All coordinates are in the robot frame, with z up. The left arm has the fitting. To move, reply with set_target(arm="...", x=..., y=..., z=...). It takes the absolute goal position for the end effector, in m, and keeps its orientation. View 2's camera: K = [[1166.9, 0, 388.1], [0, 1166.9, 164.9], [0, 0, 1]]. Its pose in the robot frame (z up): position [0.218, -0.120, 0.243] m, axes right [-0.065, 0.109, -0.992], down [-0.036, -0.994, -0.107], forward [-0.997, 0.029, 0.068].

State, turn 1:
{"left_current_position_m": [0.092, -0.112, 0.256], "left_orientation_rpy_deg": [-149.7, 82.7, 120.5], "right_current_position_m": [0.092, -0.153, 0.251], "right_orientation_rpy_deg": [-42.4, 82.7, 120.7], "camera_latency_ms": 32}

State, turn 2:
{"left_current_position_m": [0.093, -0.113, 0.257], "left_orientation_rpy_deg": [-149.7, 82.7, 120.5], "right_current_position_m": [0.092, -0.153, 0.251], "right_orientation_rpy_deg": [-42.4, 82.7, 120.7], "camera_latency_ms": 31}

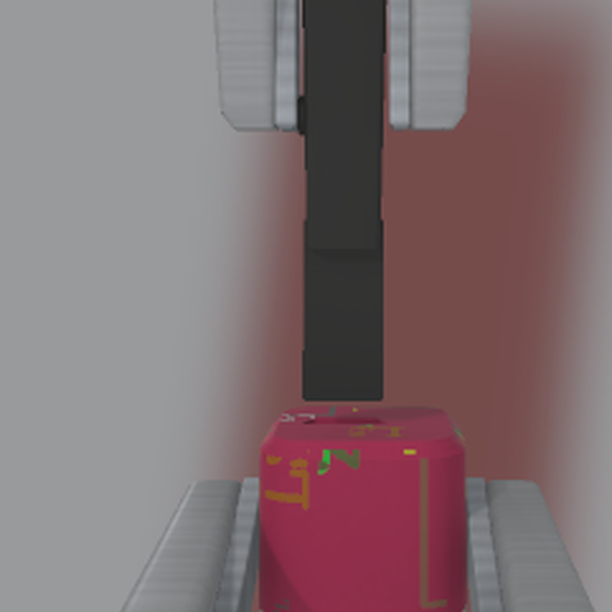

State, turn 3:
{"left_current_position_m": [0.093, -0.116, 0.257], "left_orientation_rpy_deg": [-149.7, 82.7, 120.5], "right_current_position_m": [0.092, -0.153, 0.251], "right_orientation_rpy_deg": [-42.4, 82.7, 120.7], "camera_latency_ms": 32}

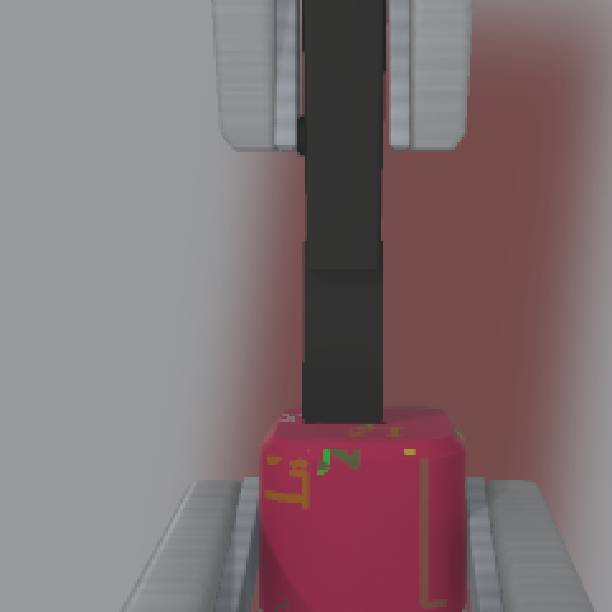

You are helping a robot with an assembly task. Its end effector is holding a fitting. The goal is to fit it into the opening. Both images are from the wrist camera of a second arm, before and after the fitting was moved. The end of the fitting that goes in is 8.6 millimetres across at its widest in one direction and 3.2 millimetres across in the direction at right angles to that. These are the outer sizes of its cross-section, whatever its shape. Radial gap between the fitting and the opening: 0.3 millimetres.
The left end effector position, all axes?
[0.093, -0.116, 0.257]
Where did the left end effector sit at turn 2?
[0.093, -0.113, 0.257]
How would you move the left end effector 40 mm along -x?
set_target(arm="left", x=0.053, y=-0.116, z=0.257)
